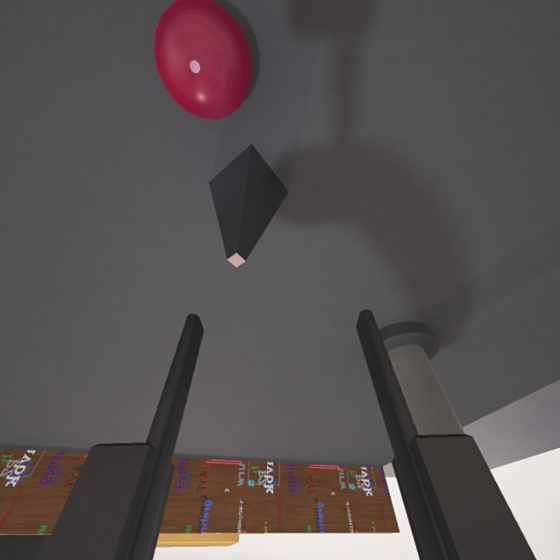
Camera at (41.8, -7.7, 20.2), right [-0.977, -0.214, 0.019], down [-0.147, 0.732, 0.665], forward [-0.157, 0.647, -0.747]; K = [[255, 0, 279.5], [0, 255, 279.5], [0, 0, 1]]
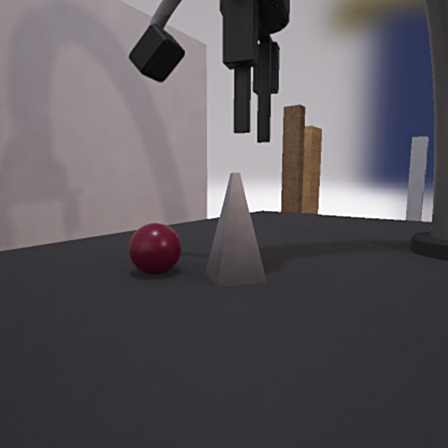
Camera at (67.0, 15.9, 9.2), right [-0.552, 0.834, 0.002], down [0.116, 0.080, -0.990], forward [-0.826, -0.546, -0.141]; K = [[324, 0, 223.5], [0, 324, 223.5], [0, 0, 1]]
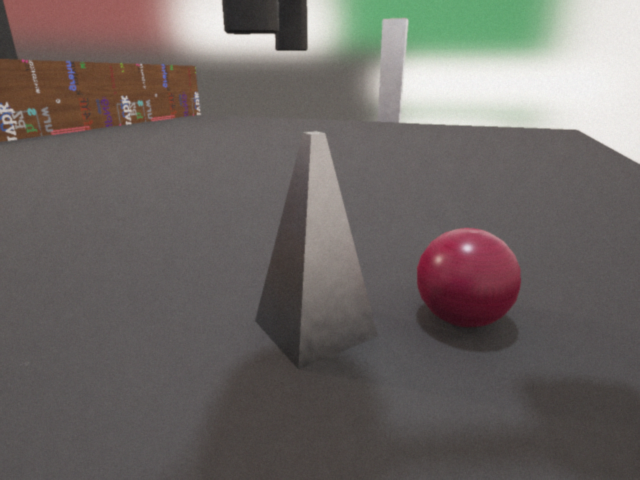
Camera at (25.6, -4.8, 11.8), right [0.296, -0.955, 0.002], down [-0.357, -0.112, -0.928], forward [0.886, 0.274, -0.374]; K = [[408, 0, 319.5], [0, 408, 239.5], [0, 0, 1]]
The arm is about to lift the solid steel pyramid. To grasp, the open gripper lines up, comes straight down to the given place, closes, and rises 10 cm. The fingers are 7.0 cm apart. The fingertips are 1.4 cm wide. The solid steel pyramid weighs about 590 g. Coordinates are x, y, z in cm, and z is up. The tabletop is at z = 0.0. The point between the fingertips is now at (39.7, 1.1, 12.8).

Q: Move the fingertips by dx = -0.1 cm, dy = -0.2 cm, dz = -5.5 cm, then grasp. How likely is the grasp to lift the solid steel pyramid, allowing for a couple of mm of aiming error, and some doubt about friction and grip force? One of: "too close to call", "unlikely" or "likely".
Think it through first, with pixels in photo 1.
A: Open fingertips: (222, 248) and (337, 246)
Their height above the table: 7.3 cm
Way in: clear.
The fingers overlap it by 2.3 cm from their tips.
They only catch its edge, so the first finger pushes it aside.
Answer: unlikely
